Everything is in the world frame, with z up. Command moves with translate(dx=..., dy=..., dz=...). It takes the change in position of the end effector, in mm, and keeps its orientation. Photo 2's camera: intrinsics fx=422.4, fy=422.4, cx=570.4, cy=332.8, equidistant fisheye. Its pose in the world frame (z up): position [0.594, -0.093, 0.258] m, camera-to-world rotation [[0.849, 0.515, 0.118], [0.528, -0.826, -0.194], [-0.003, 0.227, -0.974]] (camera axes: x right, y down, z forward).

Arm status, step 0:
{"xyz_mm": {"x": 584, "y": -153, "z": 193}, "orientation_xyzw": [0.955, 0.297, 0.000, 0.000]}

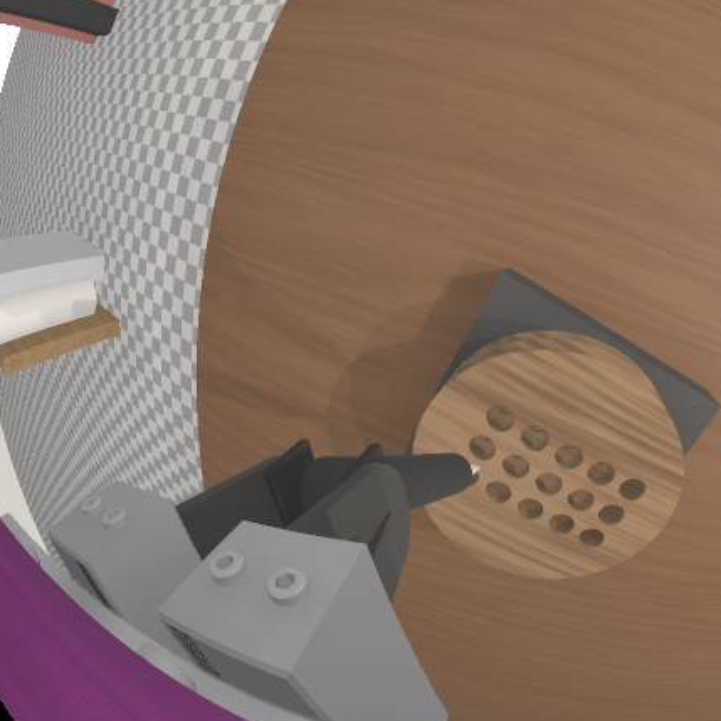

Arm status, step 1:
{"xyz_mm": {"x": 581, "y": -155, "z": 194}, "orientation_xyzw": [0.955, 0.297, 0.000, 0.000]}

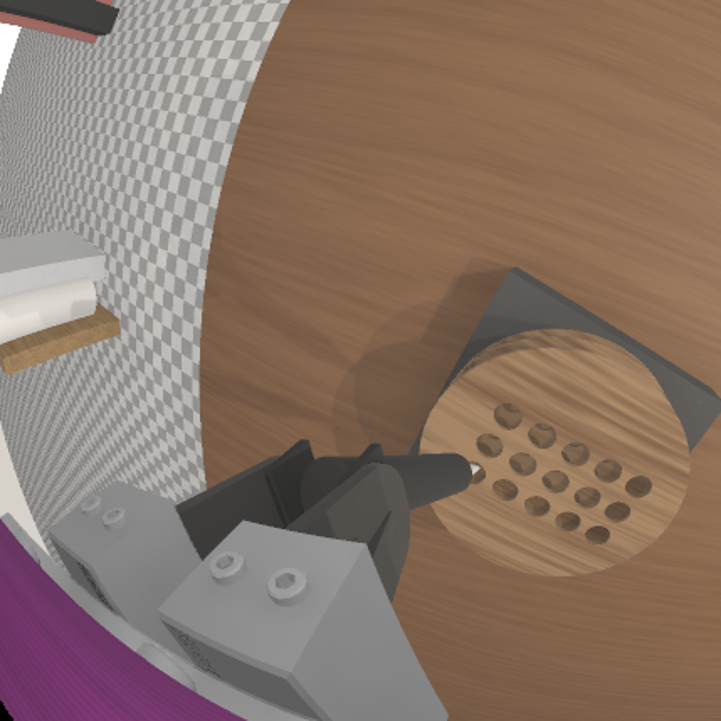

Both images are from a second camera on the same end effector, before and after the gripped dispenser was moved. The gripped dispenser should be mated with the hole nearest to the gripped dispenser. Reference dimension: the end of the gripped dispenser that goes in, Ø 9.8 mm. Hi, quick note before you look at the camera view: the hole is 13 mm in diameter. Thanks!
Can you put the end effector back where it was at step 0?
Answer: translate(dx=3, dy=2, dz=-1)
